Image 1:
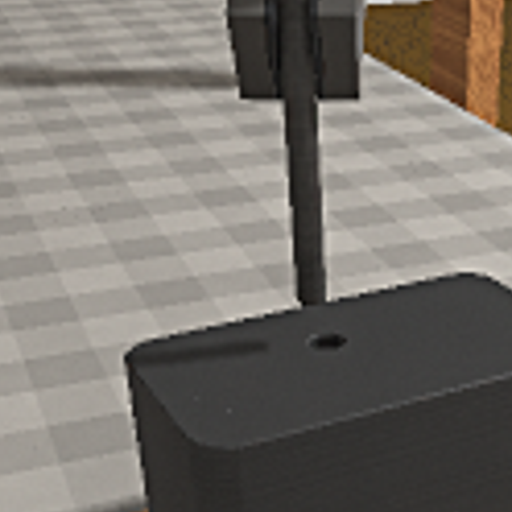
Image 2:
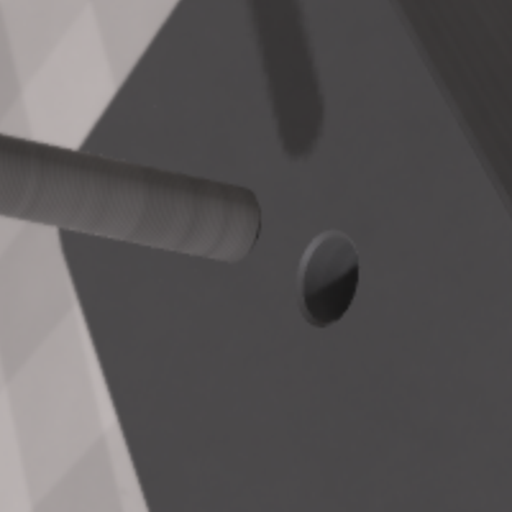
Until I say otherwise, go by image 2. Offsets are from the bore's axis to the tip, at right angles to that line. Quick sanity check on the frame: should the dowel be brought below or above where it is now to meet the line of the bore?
Below
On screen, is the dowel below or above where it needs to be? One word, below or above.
above
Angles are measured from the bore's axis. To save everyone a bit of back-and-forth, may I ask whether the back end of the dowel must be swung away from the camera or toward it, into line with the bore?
Toward
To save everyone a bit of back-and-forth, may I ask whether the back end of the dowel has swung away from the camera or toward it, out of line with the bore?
Away
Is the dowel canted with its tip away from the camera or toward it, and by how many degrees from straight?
Tip toward the camera, 3°
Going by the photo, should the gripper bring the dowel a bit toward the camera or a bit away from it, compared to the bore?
A bit toward the camera, 1 mm.
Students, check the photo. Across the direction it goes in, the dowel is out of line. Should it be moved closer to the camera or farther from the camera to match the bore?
Closer
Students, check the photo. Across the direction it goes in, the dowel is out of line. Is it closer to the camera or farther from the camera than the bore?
Farther
